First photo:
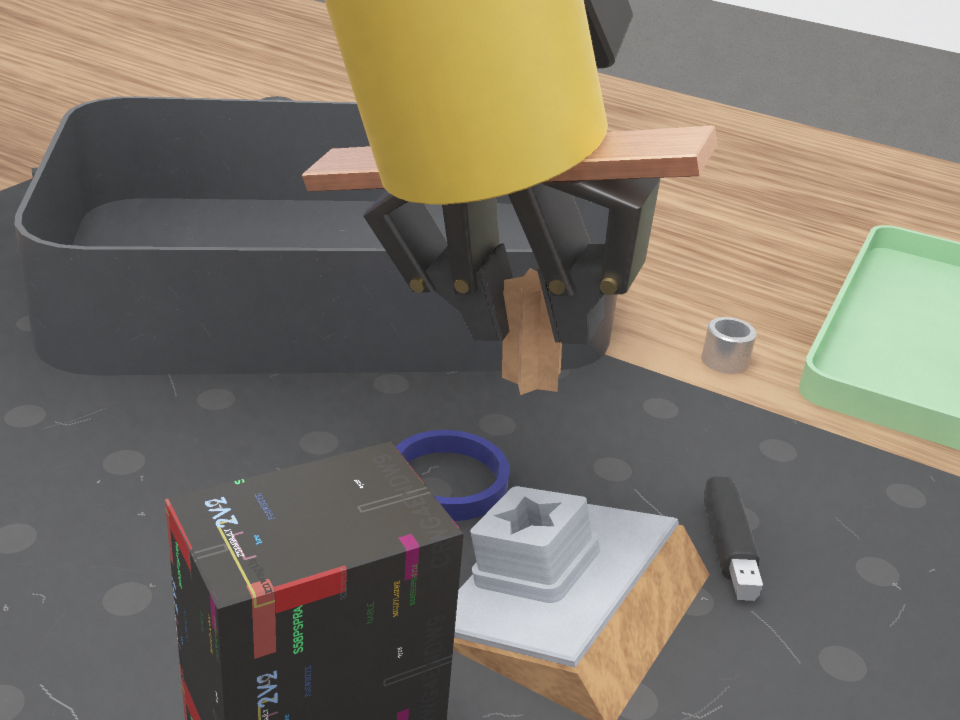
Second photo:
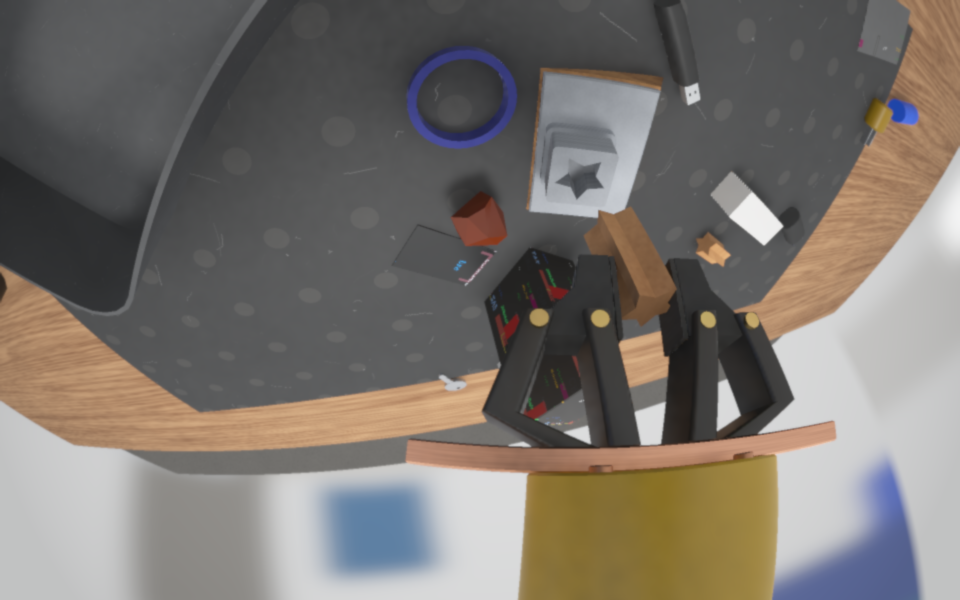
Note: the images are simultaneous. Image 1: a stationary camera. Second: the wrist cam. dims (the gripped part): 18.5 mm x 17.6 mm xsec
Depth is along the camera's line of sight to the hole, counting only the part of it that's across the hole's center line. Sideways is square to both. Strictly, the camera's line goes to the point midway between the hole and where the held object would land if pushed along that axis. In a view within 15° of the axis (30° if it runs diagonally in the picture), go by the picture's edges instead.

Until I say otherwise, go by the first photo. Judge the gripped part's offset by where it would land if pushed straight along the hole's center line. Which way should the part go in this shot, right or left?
It should go left.

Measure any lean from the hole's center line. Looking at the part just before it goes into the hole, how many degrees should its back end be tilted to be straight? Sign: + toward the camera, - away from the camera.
-7°

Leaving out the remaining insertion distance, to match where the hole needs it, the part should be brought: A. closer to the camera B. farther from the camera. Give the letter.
A

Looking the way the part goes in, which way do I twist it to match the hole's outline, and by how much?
Clockwise, 5°

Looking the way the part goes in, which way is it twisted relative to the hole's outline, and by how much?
Counterclockwise, 5°

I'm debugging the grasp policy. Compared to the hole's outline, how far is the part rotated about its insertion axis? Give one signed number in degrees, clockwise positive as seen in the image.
-5°

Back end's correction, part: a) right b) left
b
